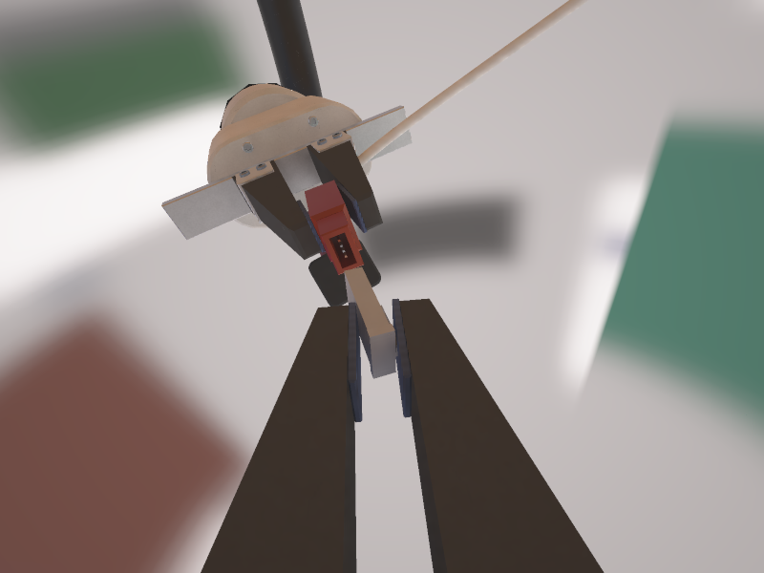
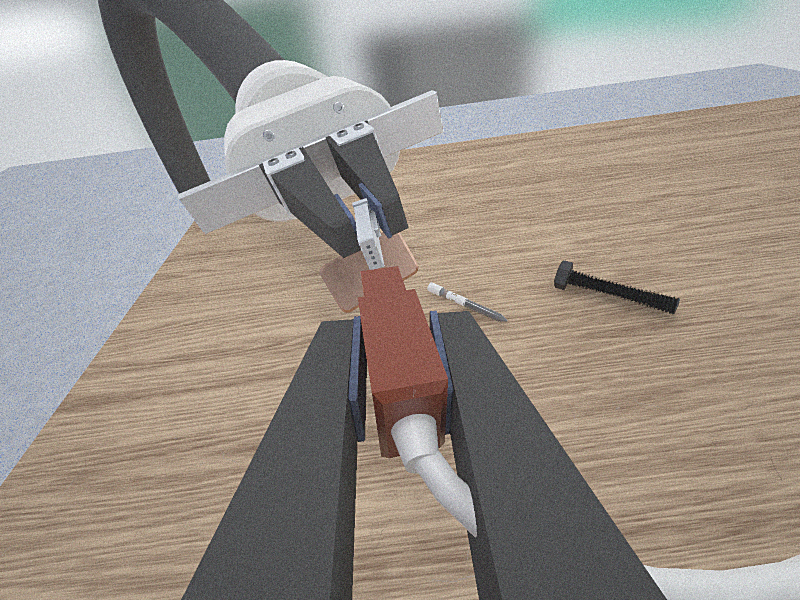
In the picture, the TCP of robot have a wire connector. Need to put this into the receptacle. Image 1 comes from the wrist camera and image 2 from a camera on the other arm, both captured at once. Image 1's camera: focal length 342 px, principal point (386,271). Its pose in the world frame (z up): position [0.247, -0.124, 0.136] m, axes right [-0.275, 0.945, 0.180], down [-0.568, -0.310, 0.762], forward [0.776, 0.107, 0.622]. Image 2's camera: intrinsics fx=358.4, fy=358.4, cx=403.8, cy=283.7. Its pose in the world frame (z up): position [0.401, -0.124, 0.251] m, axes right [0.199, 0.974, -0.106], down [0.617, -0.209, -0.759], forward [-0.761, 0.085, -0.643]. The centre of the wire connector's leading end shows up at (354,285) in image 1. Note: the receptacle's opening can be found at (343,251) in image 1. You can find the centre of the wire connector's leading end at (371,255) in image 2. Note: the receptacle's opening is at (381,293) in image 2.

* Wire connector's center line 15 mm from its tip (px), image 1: (371,326)
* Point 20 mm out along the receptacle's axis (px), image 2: (371,252)
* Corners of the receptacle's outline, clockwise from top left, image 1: (328,238), (344,232), (357,262), (342,268)
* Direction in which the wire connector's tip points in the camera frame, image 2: [0.16, 0.62, -0.77]

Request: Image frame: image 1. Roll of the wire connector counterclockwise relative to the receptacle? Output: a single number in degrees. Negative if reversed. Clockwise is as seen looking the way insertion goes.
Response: -13.5

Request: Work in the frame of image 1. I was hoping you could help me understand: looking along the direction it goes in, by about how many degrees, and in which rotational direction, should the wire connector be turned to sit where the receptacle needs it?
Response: 13.5° counterclockwise

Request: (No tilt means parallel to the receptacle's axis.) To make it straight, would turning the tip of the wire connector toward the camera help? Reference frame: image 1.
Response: No

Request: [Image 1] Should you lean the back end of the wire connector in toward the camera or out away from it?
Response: toward
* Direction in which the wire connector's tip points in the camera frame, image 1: [-0.31, -0.55, 0.77]
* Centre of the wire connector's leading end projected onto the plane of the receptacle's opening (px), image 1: (341,247)
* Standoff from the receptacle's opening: 21 mm
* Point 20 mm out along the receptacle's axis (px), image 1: (356,288)

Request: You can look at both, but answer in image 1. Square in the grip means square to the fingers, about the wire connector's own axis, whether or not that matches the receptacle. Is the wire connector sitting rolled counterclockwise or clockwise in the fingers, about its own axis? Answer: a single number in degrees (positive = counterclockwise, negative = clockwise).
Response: -0.3

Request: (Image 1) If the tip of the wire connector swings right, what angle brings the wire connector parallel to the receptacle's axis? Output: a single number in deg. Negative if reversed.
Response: 2.3

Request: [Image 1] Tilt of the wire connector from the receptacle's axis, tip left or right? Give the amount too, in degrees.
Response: 2.3° left
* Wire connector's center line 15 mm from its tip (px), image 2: (367,229)
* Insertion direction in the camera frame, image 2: [0.19, 0.58, -0.79]

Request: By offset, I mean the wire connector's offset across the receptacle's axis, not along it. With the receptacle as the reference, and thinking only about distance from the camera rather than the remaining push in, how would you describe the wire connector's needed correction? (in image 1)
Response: Further from the camera

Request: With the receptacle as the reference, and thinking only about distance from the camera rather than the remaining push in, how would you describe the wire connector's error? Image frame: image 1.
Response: Closer to the camera than the target
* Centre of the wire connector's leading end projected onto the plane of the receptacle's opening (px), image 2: (381,298)

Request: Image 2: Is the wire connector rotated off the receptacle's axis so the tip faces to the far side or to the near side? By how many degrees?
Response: 2.6° to the far side

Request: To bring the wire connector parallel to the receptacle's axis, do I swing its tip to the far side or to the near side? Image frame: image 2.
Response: Near side
